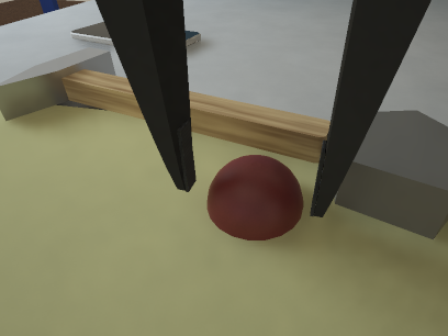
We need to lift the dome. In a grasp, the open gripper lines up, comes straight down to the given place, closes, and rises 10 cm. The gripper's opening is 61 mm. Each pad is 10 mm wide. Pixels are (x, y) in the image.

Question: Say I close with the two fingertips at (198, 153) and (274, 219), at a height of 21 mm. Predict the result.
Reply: It slips out as the fingers close.
